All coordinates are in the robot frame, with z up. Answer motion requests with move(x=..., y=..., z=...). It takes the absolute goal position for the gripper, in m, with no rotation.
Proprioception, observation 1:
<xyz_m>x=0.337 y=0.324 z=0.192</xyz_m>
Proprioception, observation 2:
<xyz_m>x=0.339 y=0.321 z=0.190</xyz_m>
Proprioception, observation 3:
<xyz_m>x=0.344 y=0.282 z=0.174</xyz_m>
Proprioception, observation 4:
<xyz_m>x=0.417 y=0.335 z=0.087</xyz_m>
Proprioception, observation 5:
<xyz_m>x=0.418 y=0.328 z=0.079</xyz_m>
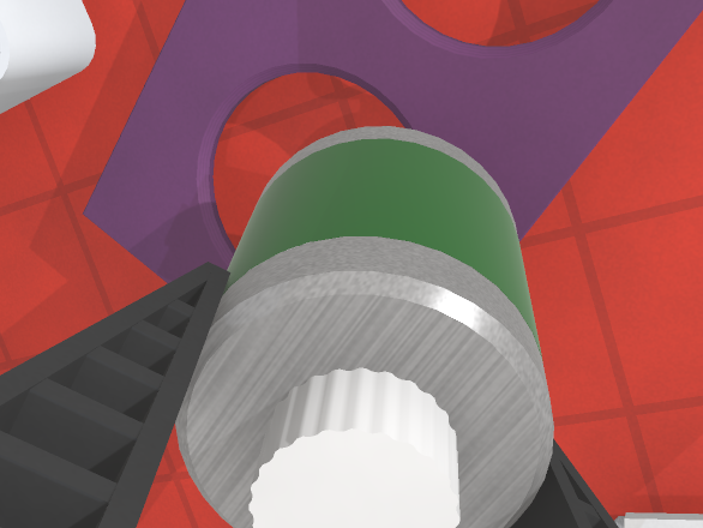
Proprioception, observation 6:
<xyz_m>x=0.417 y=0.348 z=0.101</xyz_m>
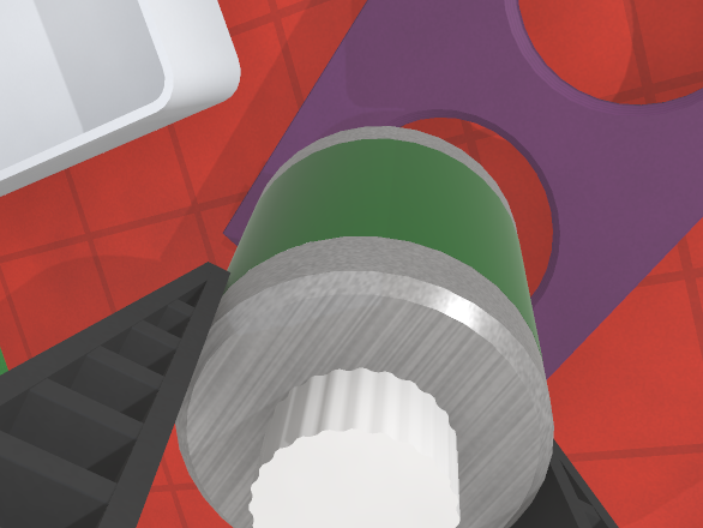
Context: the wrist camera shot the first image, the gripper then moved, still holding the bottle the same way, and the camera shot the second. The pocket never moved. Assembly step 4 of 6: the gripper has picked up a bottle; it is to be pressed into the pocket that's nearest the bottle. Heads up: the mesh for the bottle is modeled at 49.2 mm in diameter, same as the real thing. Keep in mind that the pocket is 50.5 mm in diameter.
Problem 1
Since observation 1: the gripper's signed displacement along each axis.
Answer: x=0.080 y=0.024 z=-0.091
